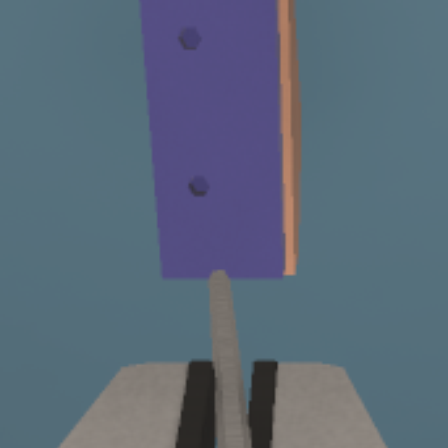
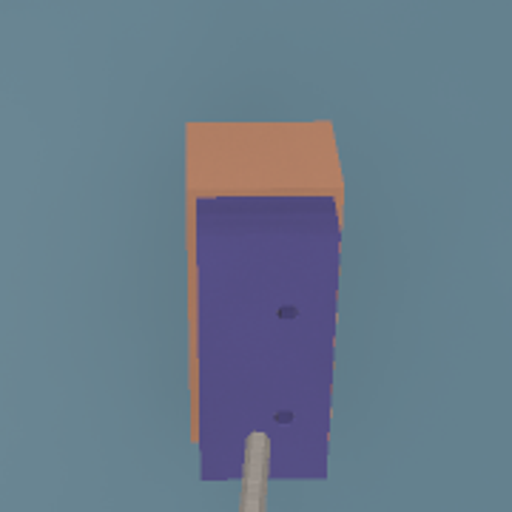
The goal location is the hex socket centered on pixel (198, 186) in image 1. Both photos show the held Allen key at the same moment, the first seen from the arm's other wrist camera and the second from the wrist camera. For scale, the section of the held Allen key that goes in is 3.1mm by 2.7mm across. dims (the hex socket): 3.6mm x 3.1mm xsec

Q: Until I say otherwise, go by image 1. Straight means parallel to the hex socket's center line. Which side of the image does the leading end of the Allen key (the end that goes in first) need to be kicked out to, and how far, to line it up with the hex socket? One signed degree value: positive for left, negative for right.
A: -8.6°
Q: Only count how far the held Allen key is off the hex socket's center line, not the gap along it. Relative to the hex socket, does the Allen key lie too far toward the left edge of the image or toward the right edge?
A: It lies too far toward the right edge.
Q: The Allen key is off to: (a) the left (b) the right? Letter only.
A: b
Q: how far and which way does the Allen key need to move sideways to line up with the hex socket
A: 6 mm left
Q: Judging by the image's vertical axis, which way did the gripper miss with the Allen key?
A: Down
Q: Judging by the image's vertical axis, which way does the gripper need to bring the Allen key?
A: Up
